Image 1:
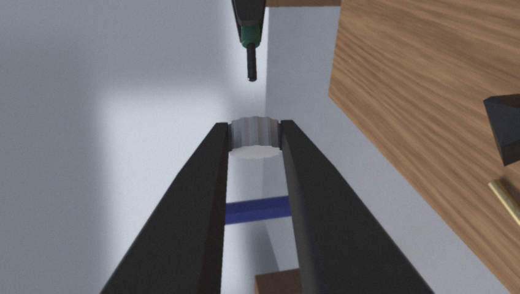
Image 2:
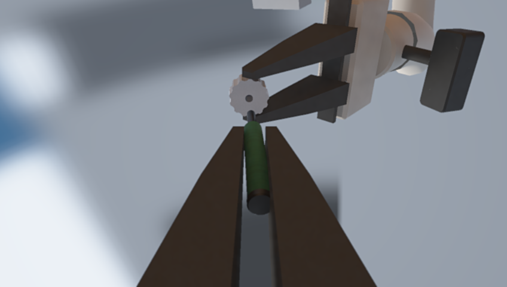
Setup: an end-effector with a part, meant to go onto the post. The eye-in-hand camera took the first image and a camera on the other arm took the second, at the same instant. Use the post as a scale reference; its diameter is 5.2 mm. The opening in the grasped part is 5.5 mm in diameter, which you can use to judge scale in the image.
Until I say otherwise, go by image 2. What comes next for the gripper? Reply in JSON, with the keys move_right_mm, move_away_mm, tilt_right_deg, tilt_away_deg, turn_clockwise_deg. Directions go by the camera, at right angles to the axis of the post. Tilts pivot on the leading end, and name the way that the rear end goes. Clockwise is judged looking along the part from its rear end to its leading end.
{"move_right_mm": 0.1, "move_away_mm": 0.0, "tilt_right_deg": 0, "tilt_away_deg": 0, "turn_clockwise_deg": 0}
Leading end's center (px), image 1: (254, 125)
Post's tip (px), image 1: (252, 80)
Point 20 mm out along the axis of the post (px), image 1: (253, 114)
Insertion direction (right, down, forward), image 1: [-0.04, -0.96, 0.27]
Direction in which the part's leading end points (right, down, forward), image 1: [-0.04, -0.96, 0.27]
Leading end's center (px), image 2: (249, 98)
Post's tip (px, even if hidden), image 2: (250, 113)
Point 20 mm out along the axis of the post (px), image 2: (249, 101)
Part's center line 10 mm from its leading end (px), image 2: (248, 93)
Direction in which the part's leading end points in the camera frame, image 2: [0.05, 0.48, -0.88]
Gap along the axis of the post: 25.8 mm
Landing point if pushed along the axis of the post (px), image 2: (250, 113)
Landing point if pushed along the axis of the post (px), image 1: (252, 80)
